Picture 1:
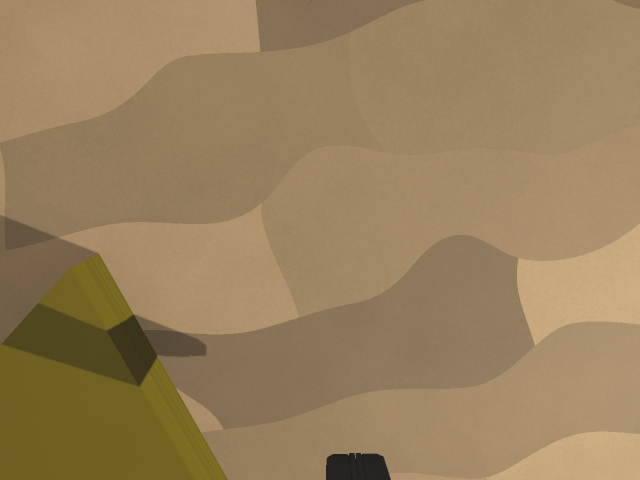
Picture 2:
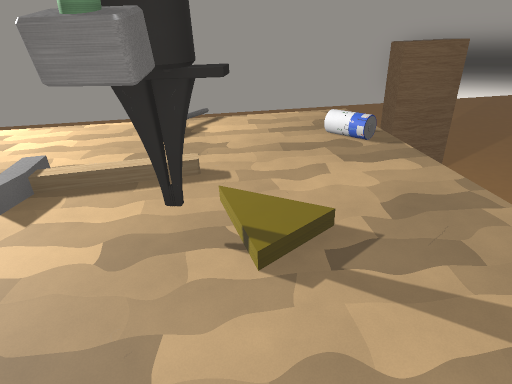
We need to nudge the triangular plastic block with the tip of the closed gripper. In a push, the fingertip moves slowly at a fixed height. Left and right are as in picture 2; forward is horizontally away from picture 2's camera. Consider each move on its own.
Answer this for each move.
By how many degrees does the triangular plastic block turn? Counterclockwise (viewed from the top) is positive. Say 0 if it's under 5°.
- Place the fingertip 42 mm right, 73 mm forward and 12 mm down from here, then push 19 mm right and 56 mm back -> 14
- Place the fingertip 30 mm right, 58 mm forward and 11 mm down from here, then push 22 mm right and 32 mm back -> 10
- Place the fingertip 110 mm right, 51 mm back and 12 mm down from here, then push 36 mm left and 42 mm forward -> 0
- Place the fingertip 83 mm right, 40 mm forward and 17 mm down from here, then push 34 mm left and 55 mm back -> 43
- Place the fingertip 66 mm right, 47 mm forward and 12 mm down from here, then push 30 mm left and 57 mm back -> 48
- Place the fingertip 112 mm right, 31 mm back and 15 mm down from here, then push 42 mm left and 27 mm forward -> 0
